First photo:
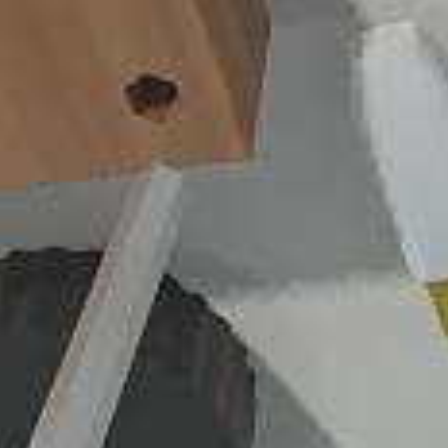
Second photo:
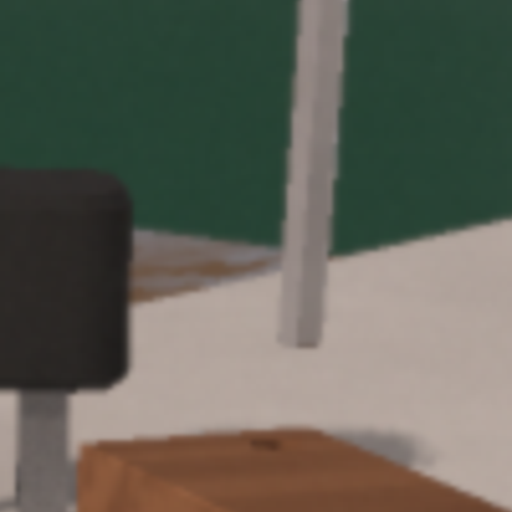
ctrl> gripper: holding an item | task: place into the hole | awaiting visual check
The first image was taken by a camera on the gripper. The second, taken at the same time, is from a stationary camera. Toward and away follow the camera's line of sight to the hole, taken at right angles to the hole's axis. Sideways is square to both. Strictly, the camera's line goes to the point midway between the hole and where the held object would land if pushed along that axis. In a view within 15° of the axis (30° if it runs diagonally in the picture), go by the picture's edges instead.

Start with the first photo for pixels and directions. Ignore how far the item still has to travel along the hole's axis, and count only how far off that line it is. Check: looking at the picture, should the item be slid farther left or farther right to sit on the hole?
Farther left
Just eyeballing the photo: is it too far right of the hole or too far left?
It's too far right.
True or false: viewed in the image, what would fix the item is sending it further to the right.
False
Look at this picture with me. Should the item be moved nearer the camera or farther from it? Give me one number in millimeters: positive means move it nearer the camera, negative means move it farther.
+2.2 mm
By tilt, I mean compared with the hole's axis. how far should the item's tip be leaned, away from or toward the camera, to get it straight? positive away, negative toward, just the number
+3°
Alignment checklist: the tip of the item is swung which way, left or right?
right
